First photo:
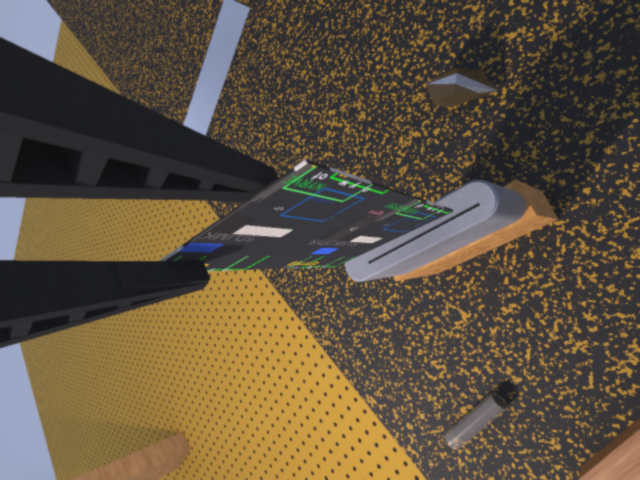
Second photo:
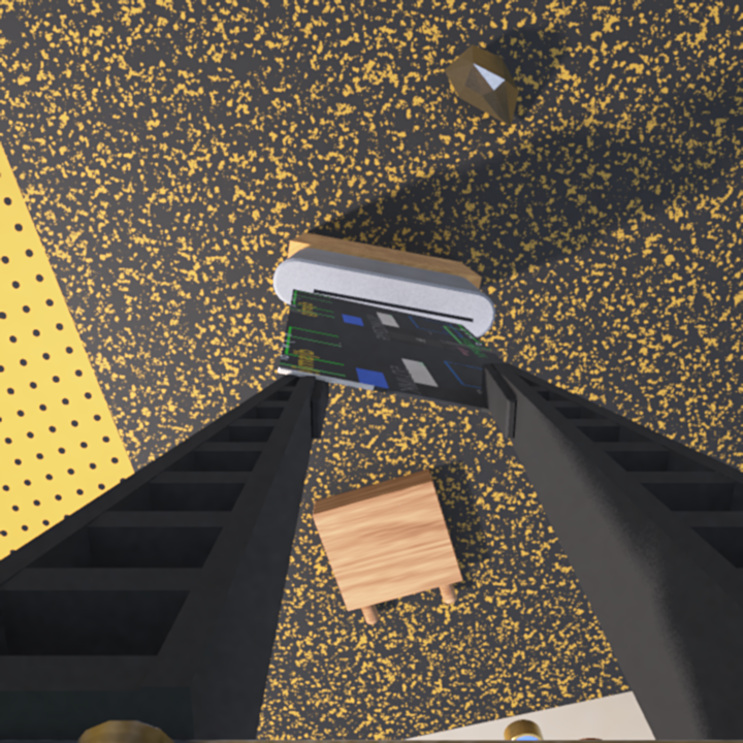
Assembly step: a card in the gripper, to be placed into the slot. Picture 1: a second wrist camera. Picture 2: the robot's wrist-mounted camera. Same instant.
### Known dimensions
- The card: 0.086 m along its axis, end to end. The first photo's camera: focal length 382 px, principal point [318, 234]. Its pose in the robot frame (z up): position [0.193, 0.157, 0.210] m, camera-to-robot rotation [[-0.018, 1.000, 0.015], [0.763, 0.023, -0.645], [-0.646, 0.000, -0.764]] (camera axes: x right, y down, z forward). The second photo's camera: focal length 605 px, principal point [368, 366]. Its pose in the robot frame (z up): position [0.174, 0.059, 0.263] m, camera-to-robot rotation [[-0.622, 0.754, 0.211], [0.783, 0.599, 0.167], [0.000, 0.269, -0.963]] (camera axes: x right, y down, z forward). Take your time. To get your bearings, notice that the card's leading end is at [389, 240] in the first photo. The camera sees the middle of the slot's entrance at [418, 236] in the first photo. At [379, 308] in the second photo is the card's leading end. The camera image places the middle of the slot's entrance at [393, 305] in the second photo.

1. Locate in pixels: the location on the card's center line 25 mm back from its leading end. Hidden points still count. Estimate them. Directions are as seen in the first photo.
[357, 238]
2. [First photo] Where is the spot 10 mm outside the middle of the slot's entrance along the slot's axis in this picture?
[407, 236]
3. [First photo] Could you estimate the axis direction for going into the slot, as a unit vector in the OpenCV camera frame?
[0.65, 0.00, 0.76]
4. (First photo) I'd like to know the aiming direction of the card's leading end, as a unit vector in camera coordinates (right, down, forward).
[0.58, 0.05, 0.81]
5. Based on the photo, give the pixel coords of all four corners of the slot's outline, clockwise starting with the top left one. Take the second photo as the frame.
[316, 289], [470, 318], [470, 321], [316, 293]
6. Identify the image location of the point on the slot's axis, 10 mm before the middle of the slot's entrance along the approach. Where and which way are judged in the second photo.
[395, 311]
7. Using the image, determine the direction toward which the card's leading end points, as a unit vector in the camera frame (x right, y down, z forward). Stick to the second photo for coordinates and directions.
[-0.09, -0.28, 0.96]
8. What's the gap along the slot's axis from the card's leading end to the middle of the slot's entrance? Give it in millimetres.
14.8 mm
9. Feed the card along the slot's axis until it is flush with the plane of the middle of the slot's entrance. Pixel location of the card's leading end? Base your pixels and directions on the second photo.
[378, 300]
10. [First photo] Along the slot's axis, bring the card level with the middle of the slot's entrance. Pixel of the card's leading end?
[406, 240]
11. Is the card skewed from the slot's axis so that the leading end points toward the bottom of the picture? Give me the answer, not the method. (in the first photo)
Yes
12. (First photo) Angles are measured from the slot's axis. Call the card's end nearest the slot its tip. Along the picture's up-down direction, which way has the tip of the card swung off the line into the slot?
Downward
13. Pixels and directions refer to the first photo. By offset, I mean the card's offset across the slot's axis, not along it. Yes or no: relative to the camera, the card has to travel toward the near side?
Yes
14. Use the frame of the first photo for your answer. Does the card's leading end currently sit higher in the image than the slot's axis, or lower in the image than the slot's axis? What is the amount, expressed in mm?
1.6 mm lower
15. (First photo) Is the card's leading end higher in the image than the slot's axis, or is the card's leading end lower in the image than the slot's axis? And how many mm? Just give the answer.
1.6 mm lower
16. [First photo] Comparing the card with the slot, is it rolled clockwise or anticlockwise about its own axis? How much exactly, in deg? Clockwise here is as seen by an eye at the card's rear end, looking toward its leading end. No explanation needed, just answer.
2.3° clockwise
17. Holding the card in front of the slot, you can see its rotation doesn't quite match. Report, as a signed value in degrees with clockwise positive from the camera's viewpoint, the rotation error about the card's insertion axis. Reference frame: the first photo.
+2.3 degrees
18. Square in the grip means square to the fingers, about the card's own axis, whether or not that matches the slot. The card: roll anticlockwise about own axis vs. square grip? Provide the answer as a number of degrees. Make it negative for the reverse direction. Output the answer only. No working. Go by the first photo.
-13.0
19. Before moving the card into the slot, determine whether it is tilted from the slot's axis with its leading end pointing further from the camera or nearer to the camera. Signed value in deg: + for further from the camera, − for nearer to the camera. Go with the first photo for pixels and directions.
+4.5
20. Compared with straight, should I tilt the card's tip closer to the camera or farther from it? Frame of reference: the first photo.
Closer to the camera.
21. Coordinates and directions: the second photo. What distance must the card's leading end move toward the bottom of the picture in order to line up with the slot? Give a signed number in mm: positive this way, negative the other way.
+1.8
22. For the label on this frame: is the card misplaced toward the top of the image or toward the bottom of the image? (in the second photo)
Top
